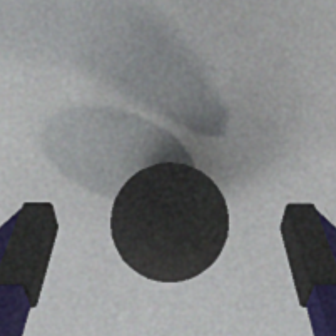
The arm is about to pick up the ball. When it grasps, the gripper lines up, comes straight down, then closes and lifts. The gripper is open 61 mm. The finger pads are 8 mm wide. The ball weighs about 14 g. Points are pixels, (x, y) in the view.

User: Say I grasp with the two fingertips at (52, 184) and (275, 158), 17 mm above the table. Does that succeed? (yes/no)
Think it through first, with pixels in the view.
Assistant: Way in: clear.
The fingers overlap it by 7 mm from their tips.
They only catch its edge, so the first finger pushes it aside.
Answer: no
